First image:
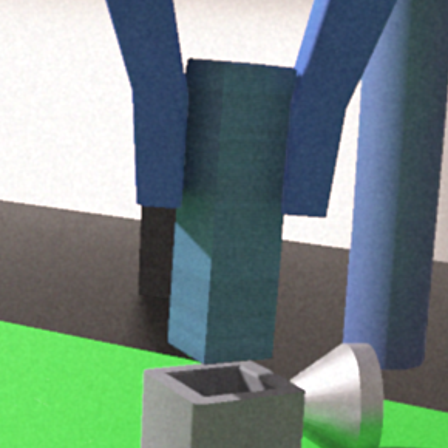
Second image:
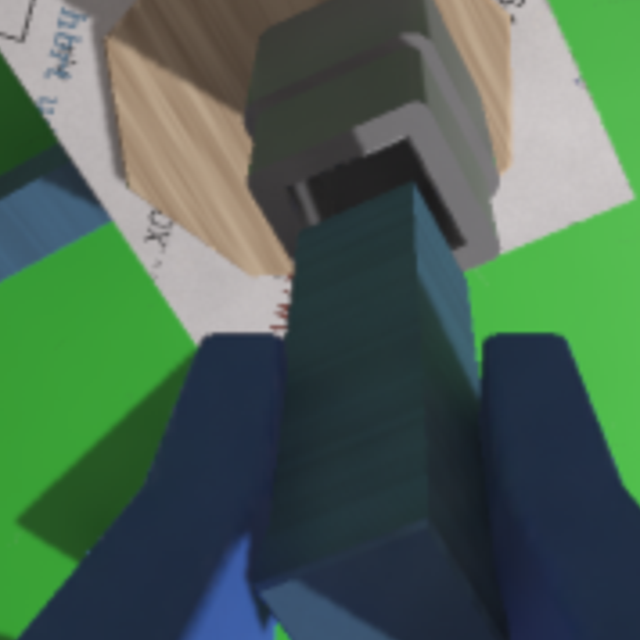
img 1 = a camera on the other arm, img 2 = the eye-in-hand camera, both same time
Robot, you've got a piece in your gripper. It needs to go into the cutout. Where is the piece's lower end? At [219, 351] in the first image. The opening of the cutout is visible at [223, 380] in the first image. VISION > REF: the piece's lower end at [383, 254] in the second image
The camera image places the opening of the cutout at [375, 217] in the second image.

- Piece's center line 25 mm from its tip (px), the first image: [228, 236]
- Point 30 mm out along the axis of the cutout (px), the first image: [230, 240]
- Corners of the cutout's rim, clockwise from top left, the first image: [168, 373], [239, 365], [279, 387], [205, 396]
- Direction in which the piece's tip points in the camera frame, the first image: [-0.09, 0.97, 0.22]
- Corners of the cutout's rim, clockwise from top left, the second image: [287, 191], [406, 139], [461, 242], [345, 291]
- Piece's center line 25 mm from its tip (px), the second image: [383, 369]
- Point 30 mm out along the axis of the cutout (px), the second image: [379, 353]
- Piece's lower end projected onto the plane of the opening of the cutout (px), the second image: [382, 232]
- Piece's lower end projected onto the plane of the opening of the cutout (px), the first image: [218, 376]
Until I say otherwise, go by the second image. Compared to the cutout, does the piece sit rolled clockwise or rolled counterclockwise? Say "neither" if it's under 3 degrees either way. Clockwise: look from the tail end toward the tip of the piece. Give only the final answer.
neither
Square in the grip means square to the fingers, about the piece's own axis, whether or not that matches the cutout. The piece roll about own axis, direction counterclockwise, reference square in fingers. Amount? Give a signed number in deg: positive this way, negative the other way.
26
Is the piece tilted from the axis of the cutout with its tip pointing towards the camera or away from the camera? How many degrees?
1 degree away
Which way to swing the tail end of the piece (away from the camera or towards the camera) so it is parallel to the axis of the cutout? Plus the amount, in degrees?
1 degree away
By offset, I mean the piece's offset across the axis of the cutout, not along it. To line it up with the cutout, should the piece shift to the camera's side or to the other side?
the camera's side
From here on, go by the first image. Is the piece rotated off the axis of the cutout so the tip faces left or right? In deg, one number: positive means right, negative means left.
-1
